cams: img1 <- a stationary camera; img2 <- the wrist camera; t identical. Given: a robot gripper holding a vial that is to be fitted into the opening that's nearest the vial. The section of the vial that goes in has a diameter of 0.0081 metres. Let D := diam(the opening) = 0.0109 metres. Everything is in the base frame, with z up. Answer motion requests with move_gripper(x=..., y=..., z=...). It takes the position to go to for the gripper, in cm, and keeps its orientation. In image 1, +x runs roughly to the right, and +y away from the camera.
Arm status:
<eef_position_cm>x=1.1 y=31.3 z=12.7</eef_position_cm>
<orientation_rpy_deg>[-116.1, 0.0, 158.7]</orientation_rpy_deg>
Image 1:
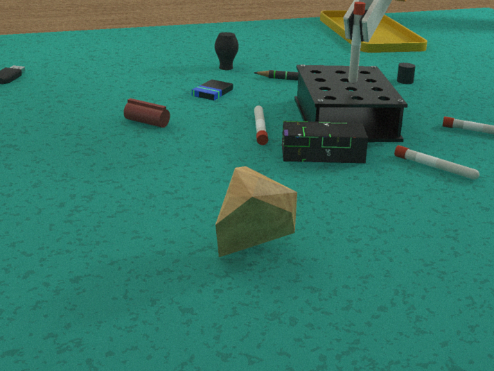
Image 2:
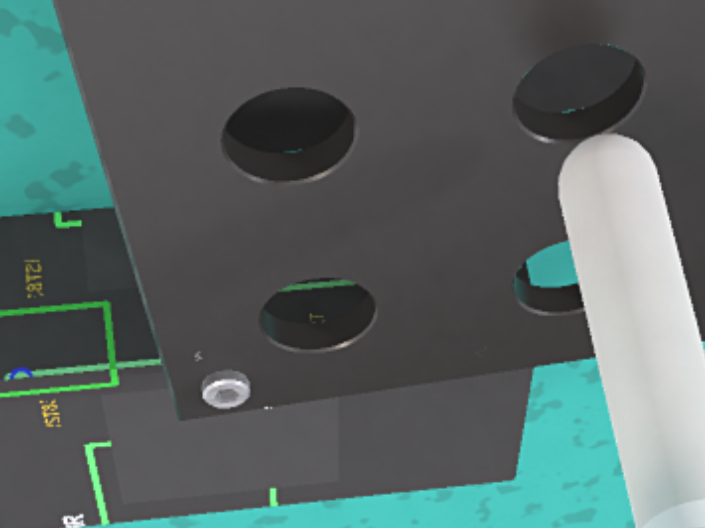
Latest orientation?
[-116.1, 0.0, 158.7]
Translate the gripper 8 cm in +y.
move_gripper(x=1.1, y=39.3, z=12.7)
